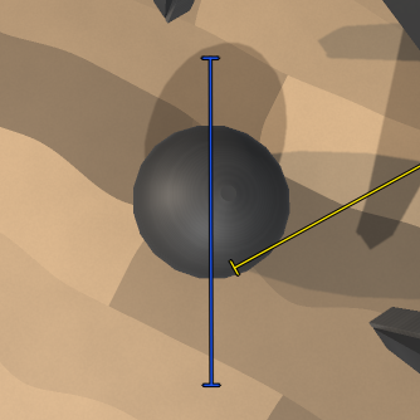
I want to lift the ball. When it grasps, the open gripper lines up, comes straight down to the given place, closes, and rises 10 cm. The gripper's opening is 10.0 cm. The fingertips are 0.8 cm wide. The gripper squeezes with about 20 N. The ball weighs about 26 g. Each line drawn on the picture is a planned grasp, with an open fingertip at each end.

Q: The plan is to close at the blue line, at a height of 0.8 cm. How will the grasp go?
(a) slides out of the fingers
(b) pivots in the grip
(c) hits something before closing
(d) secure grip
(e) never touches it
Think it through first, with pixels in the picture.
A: Open fingertips: [211, 385] and [210, 58]
Way in: clear.
The fingers overlap it by 3.5 cm from their tips.
Width at the pads: 4.2 cm
Once gripped, the pads press on it head-on.
Weight: about 26 g
Center of mass: [208, 201], 0.4 cm horizontally from the middle of where it's gripped
The pads can hold that.
Answer: d
